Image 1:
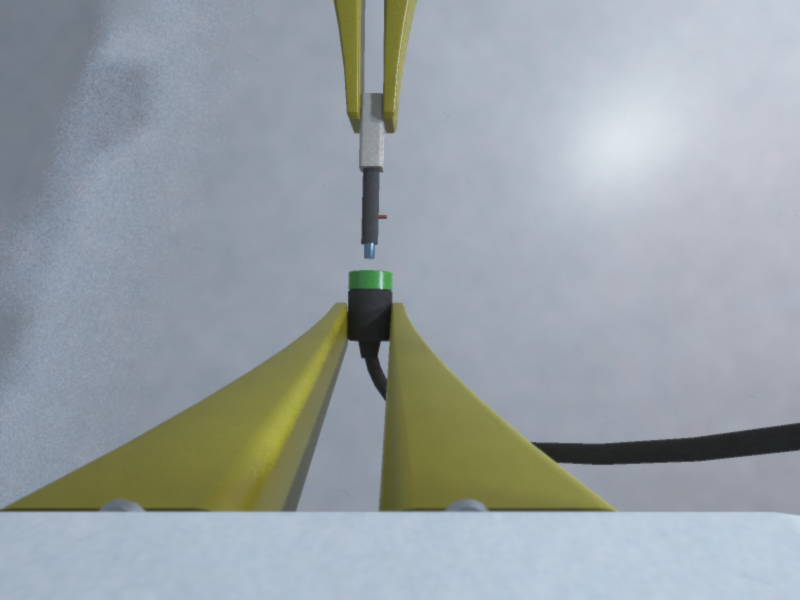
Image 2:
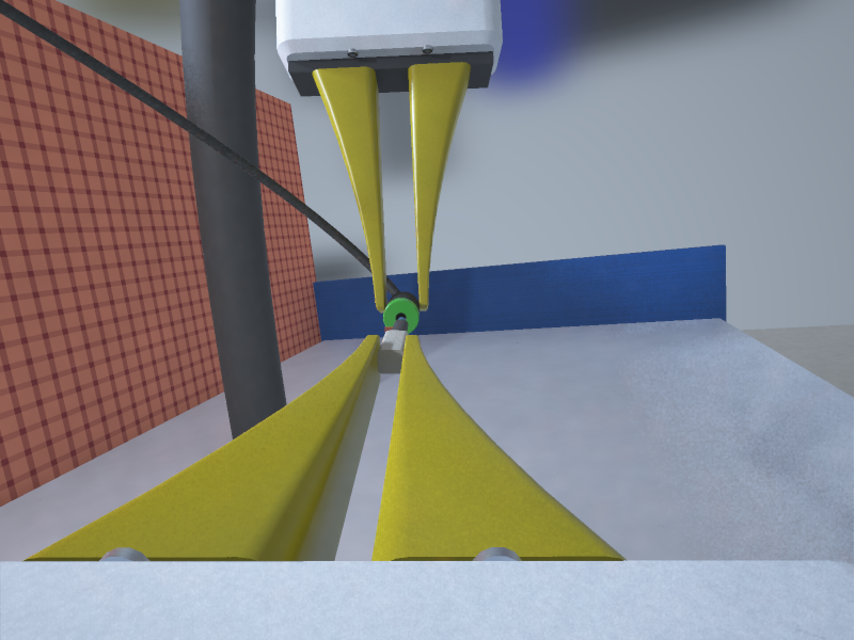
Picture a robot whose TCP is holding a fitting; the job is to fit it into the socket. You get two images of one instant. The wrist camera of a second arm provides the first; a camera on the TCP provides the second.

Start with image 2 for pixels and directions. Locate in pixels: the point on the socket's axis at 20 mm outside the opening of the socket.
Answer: [398, 328]
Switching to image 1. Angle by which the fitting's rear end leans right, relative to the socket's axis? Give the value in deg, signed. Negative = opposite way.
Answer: 0
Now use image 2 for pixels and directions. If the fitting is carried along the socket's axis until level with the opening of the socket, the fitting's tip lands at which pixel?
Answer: [402, 319]
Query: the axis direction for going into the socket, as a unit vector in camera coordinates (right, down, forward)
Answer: [0.00, -0.21, 0.98]
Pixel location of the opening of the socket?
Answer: [401, 318]
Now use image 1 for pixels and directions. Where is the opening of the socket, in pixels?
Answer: [370, 272]
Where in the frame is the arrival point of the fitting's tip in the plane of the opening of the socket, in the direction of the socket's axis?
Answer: [369, 272]
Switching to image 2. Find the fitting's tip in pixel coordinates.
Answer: [401, 321]
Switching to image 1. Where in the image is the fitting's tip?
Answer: [369, 258]
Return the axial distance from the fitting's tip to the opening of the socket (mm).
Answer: 5 mm
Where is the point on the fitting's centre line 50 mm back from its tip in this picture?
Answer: [372, 119]
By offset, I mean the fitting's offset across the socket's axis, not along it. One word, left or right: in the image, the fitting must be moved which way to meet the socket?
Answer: right
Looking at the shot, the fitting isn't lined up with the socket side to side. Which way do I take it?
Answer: Right
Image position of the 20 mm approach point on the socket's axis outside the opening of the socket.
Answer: [371, 215]
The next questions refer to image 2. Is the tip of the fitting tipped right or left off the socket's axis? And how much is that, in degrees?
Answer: 0 degrees
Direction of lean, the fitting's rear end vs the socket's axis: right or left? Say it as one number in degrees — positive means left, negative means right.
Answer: 0
